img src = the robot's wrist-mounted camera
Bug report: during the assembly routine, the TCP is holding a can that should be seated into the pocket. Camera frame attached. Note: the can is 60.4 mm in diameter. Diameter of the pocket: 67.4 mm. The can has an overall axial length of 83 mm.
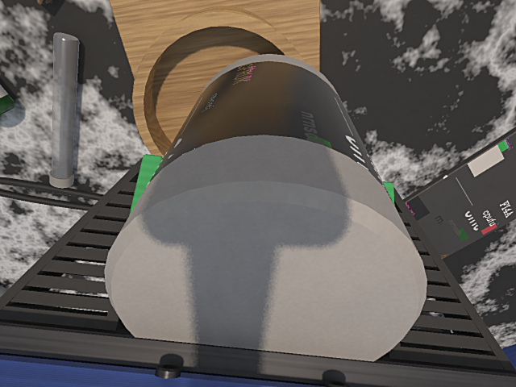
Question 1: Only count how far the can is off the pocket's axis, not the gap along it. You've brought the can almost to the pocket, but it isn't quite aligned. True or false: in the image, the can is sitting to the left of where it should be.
False
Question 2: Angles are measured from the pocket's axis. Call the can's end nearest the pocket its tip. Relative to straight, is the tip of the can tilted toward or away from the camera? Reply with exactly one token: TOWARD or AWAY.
TOWARD
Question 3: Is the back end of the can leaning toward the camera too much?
No
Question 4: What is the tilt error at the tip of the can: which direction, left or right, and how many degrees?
Right, 7°
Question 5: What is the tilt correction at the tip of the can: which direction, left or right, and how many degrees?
Left, 7°
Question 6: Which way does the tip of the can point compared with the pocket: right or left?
Right
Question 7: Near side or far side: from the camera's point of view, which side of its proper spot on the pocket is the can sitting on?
Far side
